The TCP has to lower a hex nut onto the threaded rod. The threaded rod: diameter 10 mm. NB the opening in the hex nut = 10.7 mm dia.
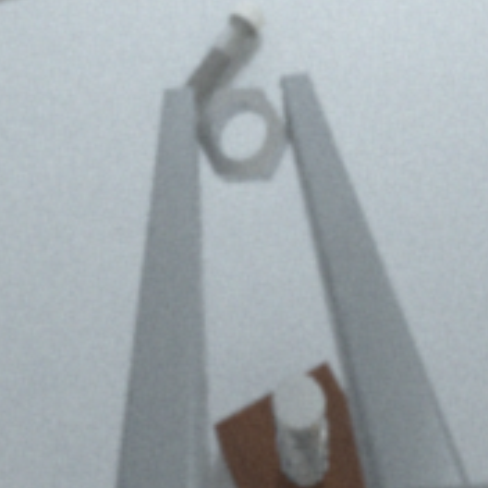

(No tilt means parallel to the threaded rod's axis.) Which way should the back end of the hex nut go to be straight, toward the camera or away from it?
Away from the camera, by 19°.

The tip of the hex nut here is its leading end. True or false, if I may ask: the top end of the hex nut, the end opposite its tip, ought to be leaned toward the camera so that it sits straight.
False

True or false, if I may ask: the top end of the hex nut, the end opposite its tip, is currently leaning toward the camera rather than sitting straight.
True

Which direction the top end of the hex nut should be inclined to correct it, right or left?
It should be inclined to the right.

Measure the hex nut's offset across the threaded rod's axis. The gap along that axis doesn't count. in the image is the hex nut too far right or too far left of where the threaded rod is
too far left

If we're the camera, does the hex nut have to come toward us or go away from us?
toward us

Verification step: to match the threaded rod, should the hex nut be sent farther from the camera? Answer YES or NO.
NO

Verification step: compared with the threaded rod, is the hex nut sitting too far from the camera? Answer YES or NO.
YES
